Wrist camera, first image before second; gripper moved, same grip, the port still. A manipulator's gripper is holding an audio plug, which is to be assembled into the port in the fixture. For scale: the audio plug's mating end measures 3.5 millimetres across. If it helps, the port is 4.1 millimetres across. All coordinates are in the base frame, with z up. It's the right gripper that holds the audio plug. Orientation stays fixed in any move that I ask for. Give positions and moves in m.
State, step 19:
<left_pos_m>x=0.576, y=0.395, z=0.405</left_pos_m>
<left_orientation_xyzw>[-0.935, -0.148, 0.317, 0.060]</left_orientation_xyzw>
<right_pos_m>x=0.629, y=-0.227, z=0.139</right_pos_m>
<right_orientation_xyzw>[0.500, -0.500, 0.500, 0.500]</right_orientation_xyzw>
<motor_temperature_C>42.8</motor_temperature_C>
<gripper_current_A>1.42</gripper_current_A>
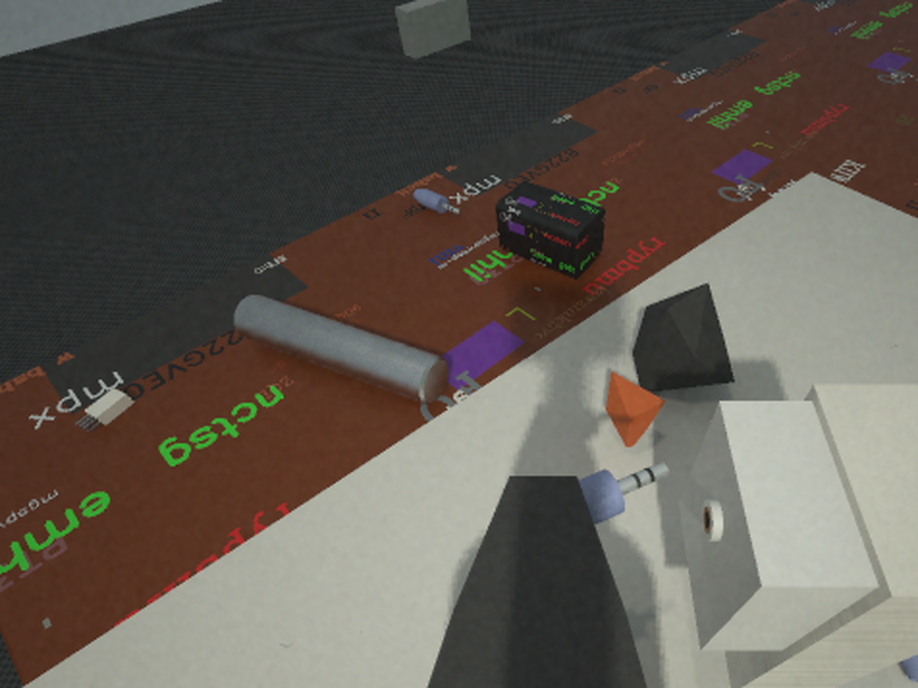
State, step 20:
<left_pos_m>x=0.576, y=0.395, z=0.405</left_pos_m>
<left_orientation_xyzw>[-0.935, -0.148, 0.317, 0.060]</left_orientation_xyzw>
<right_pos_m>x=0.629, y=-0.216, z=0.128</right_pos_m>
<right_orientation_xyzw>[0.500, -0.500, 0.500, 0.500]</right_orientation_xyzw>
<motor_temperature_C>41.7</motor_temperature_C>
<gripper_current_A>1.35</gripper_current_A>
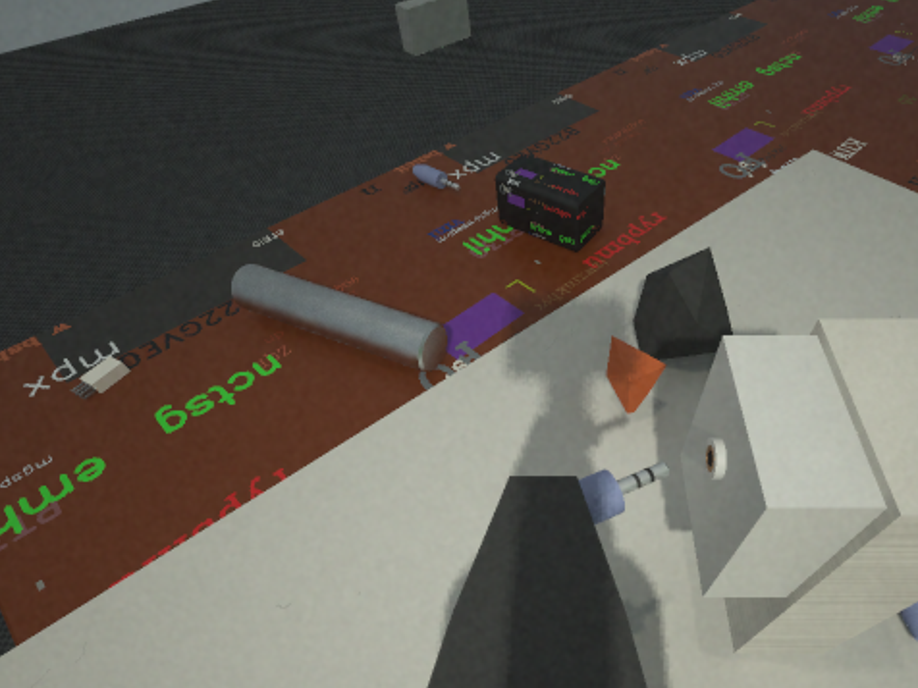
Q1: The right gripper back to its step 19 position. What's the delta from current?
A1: x=0.000, y=-0.011, z=0.011
